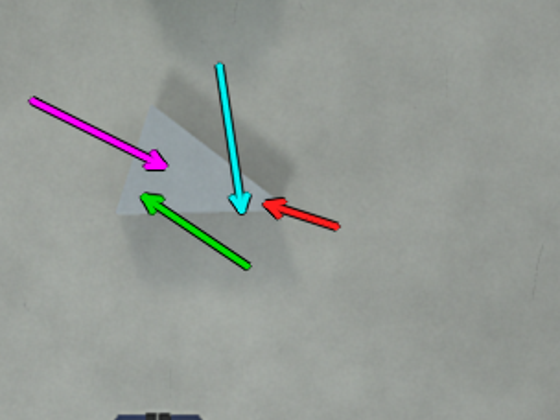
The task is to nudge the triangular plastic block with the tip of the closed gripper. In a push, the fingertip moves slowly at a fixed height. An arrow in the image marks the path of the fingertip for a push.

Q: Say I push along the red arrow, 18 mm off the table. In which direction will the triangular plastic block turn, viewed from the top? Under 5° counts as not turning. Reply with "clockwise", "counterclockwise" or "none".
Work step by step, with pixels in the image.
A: The push goes from (336, 226) to (267, 204).
In the image, it goes mostly left.
The center of mass is at (183, 178).
The push's line passes through the center of mass.
Pushing left, through the center of mass, slides it with almost no turn.
Answer: none
